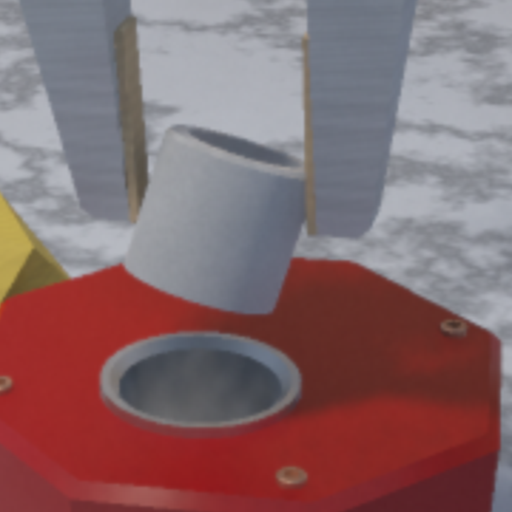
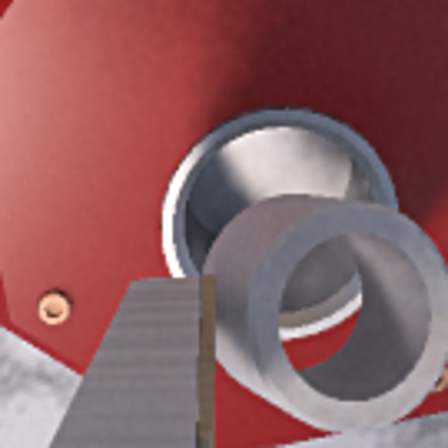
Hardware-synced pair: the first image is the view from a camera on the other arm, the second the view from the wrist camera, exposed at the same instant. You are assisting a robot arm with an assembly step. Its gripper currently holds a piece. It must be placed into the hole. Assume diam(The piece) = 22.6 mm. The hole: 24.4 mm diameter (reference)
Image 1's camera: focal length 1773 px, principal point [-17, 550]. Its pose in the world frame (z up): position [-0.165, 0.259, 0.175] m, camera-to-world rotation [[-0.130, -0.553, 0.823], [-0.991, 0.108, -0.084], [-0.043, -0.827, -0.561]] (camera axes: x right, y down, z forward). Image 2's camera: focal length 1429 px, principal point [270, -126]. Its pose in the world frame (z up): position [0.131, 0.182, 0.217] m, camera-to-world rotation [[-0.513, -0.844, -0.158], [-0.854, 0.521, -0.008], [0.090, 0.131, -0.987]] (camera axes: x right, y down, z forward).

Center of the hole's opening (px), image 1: [200, 377]
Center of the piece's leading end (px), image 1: [198, 285]
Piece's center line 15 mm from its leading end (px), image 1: [231, 185]
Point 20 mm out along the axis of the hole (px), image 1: [203, 255]
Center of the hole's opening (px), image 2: [281, 225]
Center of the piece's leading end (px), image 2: [294, 294]
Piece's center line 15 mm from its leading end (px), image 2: [338, 310]
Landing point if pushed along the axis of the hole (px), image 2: [281, 240]
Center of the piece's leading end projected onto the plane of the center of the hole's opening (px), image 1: [196, 383]

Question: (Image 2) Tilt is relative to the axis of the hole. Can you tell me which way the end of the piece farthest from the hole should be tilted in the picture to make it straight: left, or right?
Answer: Left

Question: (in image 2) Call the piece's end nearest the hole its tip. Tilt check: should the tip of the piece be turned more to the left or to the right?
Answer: right

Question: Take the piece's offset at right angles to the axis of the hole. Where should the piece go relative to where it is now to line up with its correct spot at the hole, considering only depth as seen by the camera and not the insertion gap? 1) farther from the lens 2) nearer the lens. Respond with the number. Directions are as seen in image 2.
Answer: 2

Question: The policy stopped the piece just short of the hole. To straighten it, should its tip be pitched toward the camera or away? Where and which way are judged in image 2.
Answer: Its tip should be pitched toward the camera.

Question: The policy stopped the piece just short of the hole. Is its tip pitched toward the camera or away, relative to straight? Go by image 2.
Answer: Its tip is pitched away from the camera.
